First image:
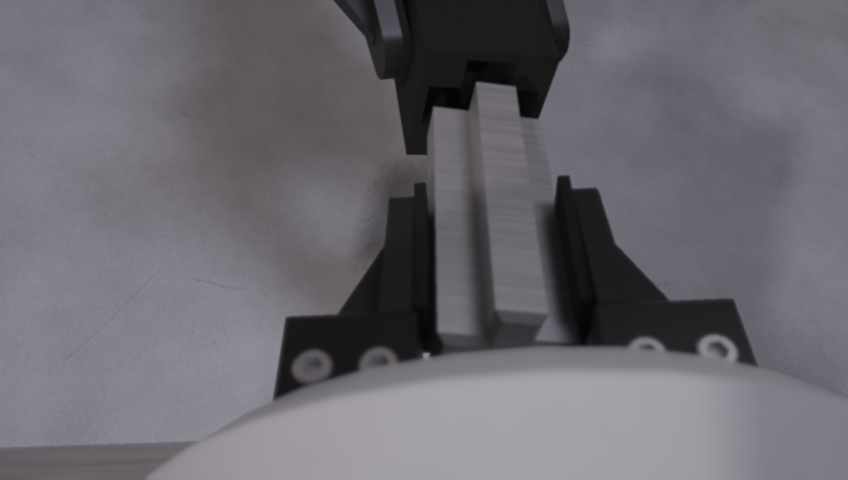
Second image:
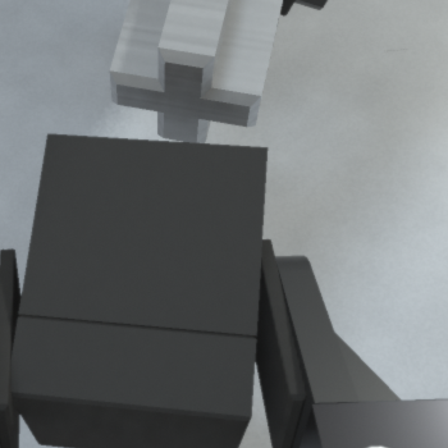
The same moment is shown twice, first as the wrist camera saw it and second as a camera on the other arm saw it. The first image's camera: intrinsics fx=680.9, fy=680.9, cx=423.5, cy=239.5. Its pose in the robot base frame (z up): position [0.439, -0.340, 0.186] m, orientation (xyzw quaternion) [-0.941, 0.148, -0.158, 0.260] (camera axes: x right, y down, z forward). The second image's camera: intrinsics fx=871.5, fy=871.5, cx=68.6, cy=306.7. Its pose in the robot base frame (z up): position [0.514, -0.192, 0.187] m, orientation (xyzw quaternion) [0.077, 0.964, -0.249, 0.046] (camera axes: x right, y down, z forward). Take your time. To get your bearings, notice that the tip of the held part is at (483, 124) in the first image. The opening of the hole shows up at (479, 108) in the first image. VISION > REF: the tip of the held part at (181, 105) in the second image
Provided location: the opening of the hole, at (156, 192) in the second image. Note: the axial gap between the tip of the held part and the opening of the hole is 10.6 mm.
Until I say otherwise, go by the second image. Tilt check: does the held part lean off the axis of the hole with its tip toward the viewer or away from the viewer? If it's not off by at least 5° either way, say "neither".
neither
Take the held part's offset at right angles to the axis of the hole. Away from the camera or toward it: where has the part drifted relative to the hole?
Toward it
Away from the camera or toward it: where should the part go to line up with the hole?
Away from it
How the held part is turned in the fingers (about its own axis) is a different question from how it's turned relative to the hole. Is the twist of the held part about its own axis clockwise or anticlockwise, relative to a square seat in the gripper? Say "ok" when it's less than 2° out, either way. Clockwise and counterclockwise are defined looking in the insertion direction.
Clockwise
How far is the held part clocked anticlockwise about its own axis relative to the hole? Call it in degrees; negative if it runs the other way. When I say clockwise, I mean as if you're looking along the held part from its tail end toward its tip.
0.3
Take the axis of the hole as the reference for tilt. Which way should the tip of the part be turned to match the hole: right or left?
Right
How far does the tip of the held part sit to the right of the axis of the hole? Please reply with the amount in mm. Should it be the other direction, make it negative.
2
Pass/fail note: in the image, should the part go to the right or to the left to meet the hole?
To the left
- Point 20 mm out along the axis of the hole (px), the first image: (499, 178)
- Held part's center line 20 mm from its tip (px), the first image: (490, 201)
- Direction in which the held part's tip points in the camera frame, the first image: [0.00, -0.76, 0.65]
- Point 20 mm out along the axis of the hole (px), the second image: (169, 68)
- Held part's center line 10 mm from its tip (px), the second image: (197, 44)
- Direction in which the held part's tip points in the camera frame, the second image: [-0.25, 0.91, -0.32]
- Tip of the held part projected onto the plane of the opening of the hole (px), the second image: (174, 175)
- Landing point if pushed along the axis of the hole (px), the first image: (473, 88)
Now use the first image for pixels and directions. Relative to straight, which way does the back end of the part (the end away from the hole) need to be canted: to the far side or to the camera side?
Far side
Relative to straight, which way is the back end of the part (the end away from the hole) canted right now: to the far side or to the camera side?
Camera side
